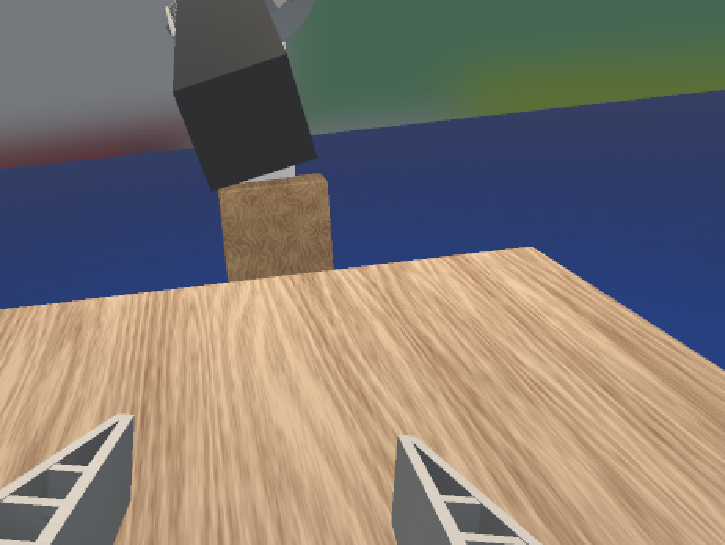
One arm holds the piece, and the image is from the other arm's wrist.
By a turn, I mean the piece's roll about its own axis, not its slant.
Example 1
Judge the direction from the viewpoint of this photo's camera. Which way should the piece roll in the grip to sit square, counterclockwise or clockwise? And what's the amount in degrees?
17° counterclockwise
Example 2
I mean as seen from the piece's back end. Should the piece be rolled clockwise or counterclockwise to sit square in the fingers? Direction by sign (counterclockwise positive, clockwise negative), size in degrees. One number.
-17
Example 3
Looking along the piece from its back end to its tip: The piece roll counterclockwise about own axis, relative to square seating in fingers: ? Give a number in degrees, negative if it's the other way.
17
